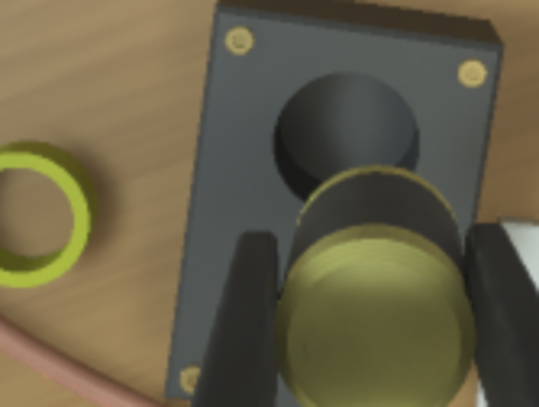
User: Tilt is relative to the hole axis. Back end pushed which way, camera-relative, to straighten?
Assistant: Away from the camera.
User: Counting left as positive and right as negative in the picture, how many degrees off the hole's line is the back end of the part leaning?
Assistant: 1.5°
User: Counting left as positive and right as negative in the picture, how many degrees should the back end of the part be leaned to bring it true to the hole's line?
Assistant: -1.5°
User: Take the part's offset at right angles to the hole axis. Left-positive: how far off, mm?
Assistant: -5.1 mm
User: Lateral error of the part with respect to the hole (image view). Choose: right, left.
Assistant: Right
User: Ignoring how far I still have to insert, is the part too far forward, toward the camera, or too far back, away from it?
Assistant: It's too far back.
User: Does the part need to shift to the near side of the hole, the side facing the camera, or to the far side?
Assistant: near
